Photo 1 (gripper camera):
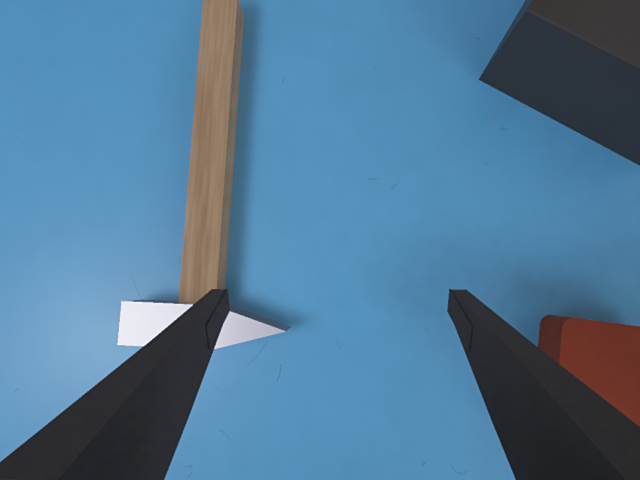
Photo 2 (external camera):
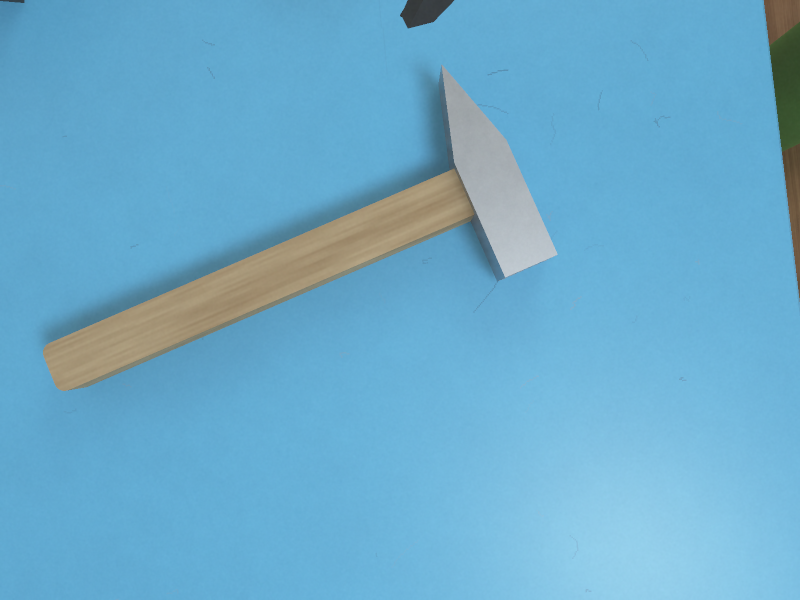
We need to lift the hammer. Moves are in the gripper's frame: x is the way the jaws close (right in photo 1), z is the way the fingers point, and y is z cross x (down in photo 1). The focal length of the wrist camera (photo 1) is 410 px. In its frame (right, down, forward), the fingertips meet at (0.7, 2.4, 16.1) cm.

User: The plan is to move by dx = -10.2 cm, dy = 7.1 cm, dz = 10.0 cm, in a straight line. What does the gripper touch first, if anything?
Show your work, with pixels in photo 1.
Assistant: Path of the gripper's tip: (337, 300) to (189, 325)
Height above the table: 12.3 cm to 0.3 cm
After 12.5 cm, a finger hits the hammer at (142, 328).
Answer: The hammer

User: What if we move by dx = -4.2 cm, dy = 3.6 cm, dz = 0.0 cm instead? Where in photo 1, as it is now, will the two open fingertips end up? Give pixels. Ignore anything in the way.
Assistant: (141, 375) and (341, 377)

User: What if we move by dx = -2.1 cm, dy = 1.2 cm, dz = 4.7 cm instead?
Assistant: (212, 278) and (379, 278)
